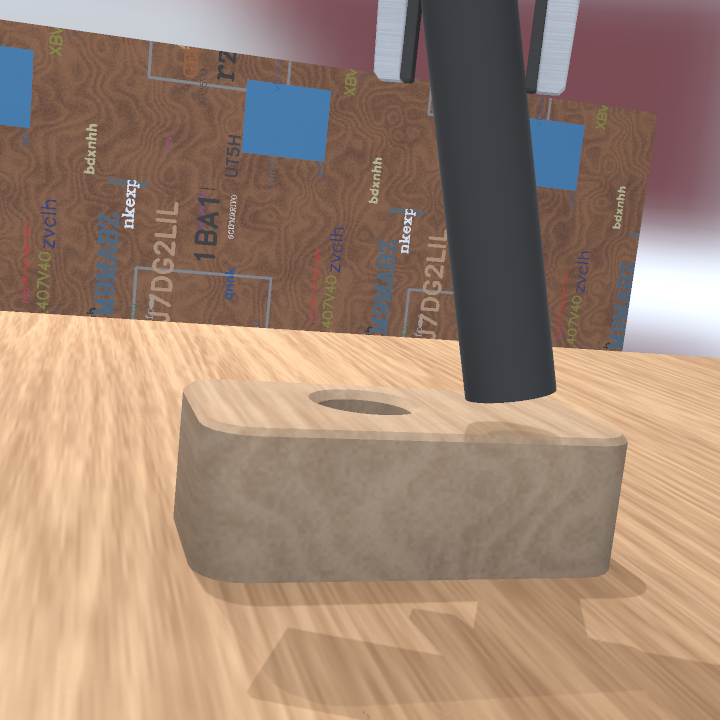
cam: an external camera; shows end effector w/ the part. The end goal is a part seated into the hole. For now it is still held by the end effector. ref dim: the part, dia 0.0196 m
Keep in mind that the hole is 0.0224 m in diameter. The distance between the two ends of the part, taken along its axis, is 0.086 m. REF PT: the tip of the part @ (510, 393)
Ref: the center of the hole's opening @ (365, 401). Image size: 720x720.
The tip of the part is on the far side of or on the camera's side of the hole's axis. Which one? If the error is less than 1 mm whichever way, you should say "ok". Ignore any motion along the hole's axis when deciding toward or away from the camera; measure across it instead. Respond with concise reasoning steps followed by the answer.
Bottom at (510, 393), hole at (365, 401)
Gap along the axis ≈ 7.9 mm
Pushed straight in, it lands at (505, 429)
Its miss has a component of 10.7 px towards the camera
Scale that way ≈ 0.92 px/mm
Offset = 10.7 / 0.92 = 11.6 mm
So: camera's side

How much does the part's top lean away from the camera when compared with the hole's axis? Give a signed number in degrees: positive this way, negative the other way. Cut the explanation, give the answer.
1
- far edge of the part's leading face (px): (508, 386)
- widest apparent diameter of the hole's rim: 96 px
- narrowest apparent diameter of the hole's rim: 19 px
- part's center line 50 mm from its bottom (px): (485, 159)
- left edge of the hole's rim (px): (317, 395)
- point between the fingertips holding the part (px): (467, 86)
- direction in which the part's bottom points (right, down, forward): [0.12, 0.98, 0.12]
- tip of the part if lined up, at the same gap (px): (368, 368)
